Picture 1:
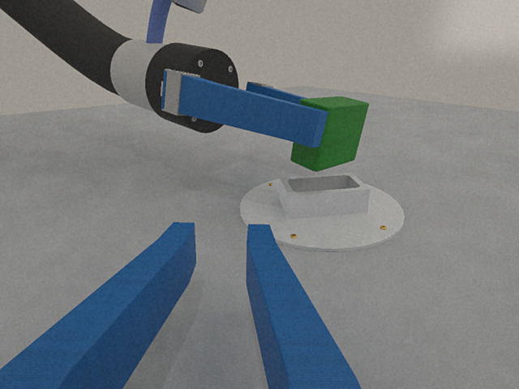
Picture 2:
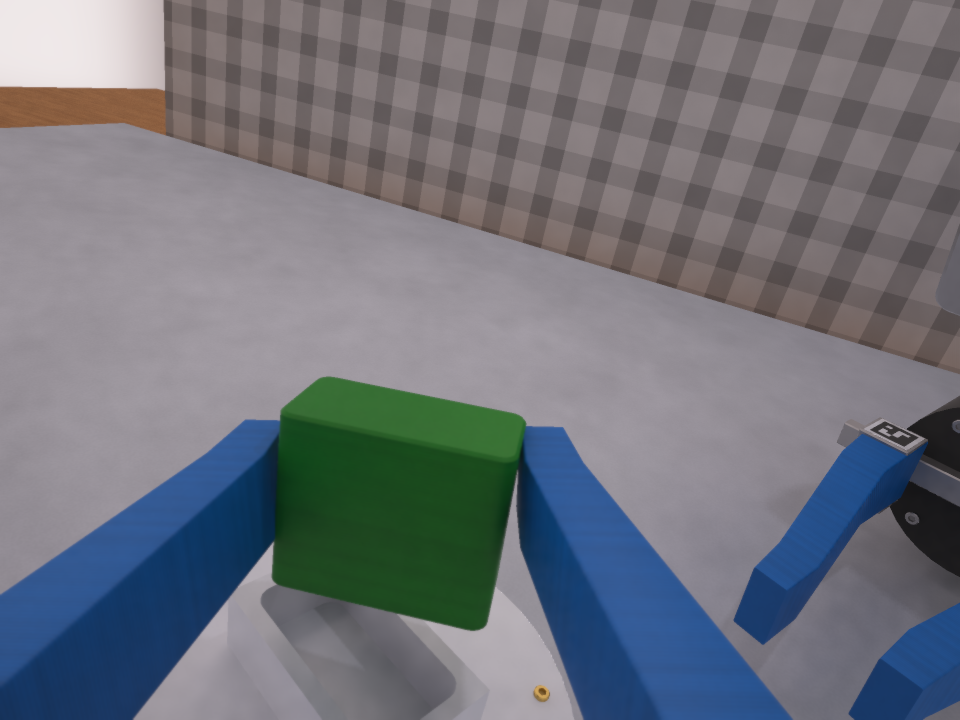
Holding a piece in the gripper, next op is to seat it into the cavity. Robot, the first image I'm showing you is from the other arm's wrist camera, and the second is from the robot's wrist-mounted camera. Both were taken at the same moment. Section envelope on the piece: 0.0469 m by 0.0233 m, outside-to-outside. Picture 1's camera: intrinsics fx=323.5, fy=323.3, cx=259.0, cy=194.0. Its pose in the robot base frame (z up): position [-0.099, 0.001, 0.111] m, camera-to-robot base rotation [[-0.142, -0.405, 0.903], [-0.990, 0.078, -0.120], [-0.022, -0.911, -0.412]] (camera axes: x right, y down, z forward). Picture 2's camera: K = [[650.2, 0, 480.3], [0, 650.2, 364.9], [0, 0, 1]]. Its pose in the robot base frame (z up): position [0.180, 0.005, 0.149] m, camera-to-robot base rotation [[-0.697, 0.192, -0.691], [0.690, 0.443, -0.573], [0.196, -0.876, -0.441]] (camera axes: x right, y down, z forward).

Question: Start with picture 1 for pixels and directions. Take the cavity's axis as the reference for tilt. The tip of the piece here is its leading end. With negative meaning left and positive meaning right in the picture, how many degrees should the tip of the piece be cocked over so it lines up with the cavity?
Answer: 8.0°
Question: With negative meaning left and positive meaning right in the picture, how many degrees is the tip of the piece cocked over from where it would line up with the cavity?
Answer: -8.0°
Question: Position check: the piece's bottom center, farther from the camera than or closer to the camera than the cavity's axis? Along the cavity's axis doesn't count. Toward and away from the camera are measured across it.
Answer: Closer
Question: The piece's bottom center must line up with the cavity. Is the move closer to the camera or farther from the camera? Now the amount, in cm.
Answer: 0.55 cm farther
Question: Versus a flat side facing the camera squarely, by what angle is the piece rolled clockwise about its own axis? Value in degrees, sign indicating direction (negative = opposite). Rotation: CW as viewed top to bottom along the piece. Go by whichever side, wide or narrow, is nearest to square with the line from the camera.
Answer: 33.0
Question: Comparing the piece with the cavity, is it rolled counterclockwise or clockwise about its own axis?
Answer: Counterclockwise
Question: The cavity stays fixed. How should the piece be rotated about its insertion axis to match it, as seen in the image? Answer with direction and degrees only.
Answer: clockwise 34.9 degrees
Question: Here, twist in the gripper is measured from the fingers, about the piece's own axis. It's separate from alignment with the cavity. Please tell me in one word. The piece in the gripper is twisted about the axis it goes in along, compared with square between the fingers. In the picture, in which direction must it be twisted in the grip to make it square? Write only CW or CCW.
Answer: CCW
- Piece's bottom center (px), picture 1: [323, 160]
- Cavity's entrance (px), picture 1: [322, 183]
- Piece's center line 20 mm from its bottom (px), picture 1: [329, 131]
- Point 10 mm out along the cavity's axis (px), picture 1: [323, 170]
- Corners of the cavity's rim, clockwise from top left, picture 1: [286, 179], [348, 174], [362, 187], [293, 192]
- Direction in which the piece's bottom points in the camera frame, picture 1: [-0.11, 0.89, 0.45]
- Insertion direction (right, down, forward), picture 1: [0.02, 0.91, 0.41]
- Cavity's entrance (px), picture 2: [355, 639]
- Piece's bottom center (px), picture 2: [389, 576]
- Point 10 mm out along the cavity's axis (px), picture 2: [360, 608]
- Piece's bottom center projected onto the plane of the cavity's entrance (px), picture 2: [378, 635]
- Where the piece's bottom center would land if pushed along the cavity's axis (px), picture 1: [321, 186]
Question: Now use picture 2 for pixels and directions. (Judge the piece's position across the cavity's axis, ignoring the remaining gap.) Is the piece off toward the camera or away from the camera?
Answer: away from the camera
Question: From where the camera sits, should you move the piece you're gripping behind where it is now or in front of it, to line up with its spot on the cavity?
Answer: In front
